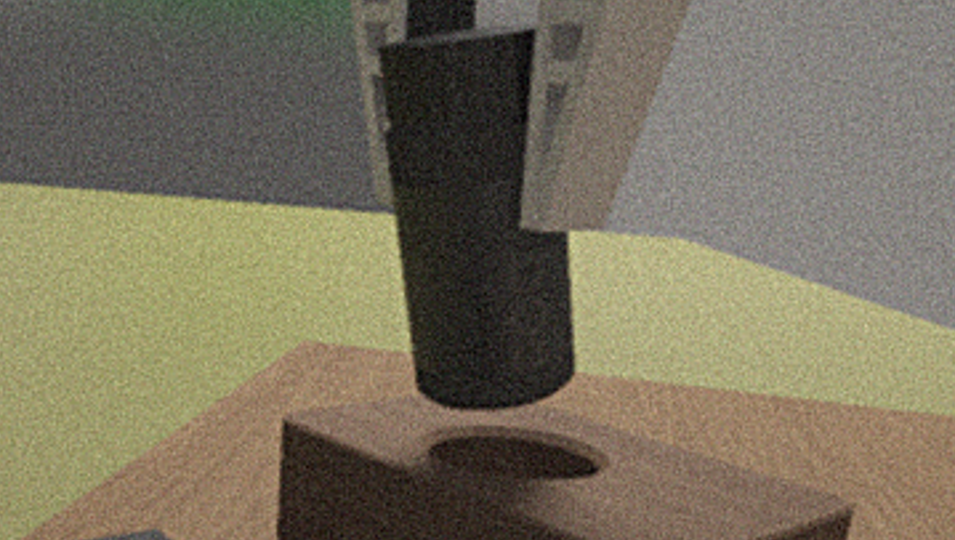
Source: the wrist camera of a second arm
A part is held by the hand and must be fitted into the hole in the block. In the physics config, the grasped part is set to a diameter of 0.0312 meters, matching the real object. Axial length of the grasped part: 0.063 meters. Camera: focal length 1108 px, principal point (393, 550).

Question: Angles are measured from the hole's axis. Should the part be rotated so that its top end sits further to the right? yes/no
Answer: yes
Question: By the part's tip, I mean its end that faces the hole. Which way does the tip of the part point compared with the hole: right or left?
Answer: Right
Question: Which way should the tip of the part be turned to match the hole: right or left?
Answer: Left
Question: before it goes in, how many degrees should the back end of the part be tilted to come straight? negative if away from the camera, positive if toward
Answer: -8°
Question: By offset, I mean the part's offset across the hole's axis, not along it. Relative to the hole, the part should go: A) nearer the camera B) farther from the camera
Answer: B
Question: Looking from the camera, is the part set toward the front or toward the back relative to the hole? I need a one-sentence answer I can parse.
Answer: It is set toward the front.
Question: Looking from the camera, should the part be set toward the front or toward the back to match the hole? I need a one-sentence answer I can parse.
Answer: It should be set toward the back.
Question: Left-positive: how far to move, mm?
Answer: -5 mm
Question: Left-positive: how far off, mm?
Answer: 5 mm
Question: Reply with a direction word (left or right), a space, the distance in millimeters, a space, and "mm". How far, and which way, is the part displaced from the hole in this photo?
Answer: left 5 mm
